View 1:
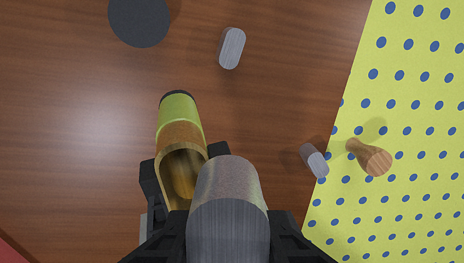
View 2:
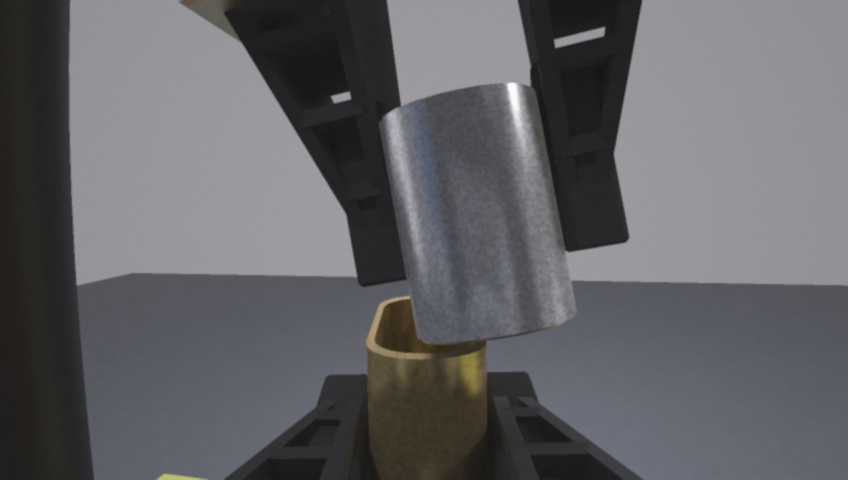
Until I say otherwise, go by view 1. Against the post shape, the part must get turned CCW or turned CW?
CCW
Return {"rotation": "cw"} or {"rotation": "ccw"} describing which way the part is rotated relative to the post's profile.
{"rotation": "cw"}
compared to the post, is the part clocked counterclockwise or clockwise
clockwise
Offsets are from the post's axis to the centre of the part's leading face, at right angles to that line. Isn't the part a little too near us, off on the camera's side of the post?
No
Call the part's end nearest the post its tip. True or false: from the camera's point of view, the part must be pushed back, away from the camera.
False
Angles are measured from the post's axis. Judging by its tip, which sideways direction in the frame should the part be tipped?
Left
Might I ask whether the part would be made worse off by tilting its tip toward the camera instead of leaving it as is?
No
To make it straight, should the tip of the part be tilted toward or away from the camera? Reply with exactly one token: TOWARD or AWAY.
TOWARD
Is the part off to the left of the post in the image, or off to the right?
It's off to the right.
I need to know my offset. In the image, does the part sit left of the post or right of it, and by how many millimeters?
Right of it, 11 mm
